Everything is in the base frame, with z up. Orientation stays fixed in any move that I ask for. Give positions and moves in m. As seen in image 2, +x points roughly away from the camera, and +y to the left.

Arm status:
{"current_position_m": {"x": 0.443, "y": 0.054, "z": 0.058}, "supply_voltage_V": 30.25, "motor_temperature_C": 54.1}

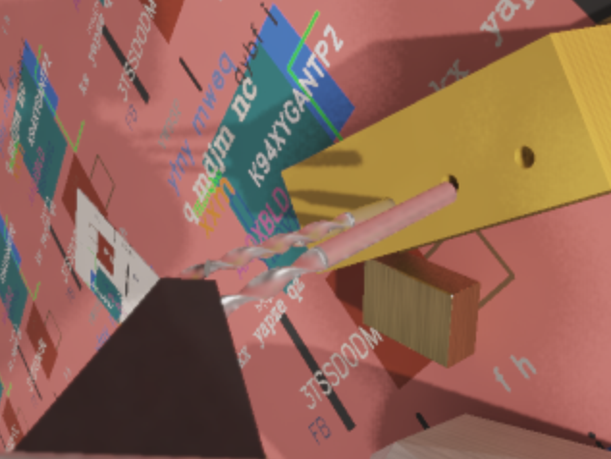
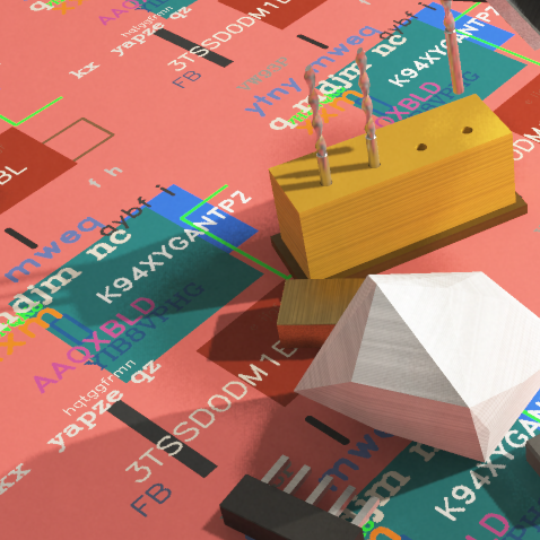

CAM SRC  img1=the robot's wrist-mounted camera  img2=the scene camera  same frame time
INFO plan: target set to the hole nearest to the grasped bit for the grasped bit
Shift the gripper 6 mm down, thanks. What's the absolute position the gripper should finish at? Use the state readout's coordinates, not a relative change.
{"x": 0.443, "y": 0.054, "z": 0.052}
